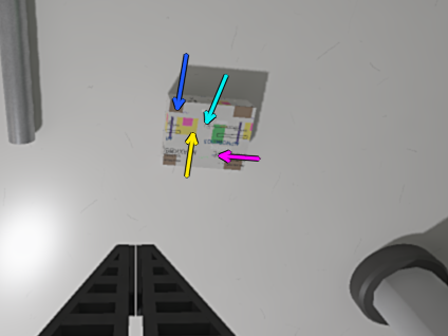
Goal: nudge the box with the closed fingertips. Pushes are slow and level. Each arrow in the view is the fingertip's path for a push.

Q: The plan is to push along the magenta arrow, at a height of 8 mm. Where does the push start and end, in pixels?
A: From (258, 158) to (220, 155)

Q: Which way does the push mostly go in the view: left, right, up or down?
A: left

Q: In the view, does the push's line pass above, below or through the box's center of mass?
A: Below it

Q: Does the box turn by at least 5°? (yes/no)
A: yes
